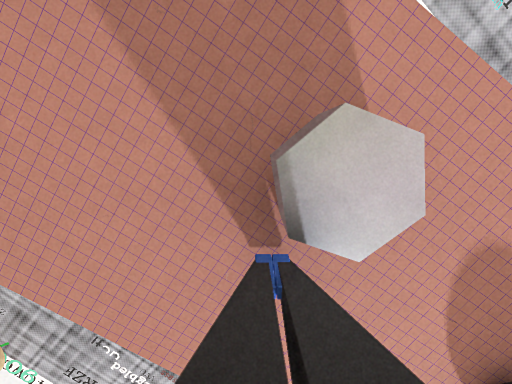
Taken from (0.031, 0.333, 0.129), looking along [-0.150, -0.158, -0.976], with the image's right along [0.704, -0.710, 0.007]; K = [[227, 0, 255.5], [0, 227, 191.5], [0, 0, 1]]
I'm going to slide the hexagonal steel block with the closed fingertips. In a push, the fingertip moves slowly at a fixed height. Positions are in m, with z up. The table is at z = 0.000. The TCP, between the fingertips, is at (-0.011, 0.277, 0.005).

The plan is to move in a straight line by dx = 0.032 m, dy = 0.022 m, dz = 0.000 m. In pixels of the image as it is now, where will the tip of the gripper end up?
(284, 196)

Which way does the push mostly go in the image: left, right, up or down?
up

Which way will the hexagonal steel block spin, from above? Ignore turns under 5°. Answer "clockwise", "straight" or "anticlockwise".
clockwise
